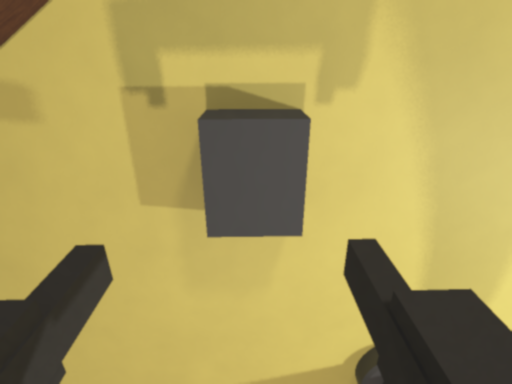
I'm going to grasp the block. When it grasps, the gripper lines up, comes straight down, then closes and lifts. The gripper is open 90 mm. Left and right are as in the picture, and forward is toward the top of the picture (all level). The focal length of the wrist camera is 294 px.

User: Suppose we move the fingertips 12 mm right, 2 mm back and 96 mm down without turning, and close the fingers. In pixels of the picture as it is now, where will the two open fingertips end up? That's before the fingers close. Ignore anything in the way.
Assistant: (189, 176) and (320, 173)

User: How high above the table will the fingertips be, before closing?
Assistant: 18 mm

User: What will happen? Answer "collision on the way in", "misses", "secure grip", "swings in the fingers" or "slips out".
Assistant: secure grip
